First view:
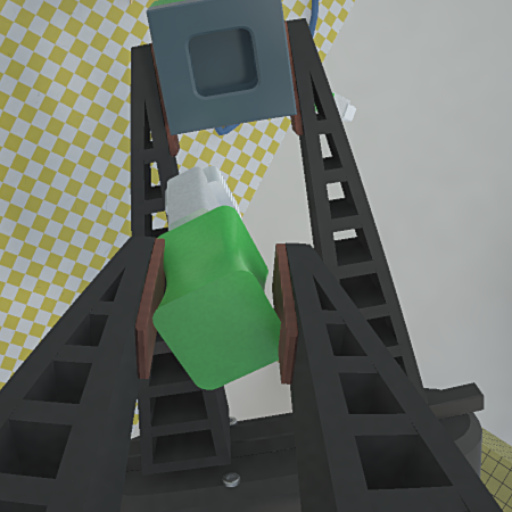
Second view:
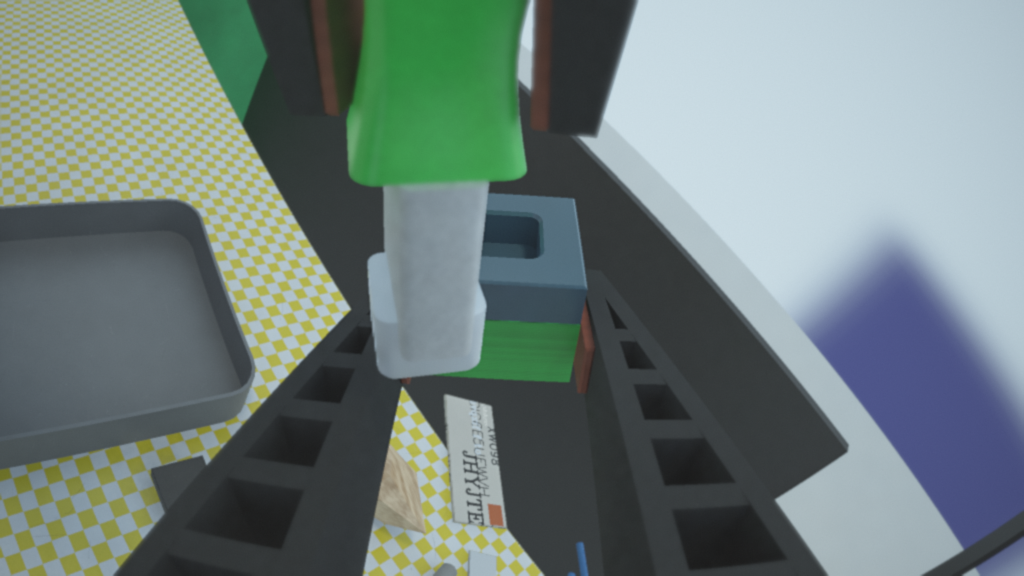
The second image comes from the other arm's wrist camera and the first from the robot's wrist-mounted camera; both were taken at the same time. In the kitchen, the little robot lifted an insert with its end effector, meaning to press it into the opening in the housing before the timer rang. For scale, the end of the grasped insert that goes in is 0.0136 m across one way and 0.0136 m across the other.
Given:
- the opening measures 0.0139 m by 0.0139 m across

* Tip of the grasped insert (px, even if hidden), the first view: (202,199)
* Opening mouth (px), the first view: (223,63)
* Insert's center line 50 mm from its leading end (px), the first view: (221,319)
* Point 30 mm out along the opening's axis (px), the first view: (228,96)
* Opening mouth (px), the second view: (502,232)
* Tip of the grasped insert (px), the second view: (423,339)
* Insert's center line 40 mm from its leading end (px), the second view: (435,47)
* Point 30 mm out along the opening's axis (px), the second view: (511,74)
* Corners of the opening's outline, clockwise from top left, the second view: (467,210), (539,214), (541,257), (460,253)
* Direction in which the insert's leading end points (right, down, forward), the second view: [-0.12, 0.77, 0.62]
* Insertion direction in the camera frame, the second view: [-0.06, 0.78, 0.63]
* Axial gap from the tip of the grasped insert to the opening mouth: 2.0 mm
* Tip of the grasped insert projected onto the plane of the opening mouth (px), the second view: (424,349)
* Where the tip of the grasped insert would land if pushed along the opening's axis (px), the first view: (202,196)
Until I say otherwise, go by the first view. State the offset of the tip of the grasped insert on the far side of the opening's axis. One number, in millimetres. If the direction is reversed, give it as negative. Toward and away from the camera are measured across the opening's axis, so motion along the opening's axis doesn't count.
+31.2
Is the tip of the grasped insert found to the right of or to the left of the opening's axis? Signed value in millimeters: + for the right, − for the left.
-6.2
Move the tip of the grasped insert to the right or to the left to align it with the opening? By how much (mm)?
Right, 6.2 mm
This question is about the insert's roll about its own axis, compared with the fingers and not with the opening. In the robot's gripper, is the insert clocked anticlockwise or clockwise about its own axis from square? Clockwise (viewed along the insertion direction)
Anticlockwise
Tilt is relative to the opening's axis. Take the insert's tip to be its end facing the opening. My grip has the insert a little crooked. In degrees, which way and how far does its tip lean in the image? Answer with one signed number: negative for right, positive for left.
3.5°
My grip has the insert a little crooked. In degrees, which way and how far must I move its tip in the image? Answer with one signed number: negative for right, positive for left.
-3.5°
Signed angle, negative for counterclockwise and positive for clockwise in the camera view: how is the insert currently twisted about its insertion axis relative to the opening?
-16.9°
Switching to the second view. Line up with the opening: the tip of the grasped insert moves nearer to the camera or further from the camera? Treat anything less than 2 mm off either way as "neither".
Further
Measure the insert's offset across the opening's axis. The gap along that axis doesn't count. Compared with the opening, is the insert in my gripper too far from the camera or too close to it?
It's too close to the camera.
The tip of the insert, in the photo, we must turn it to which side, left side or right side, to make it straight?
right
